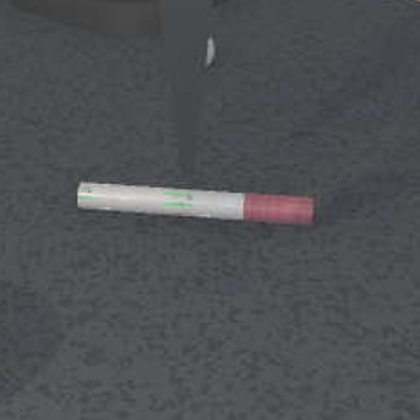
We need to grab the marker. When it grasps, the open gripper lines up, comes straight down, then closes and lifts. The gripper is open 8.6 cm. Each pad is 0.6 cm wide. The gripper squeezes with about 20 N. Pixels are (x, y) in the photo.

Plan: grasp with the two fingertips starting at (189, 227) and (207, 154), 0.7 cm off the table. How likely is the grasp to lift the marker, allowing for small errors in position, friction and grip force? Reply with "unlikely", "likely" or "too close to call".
likely
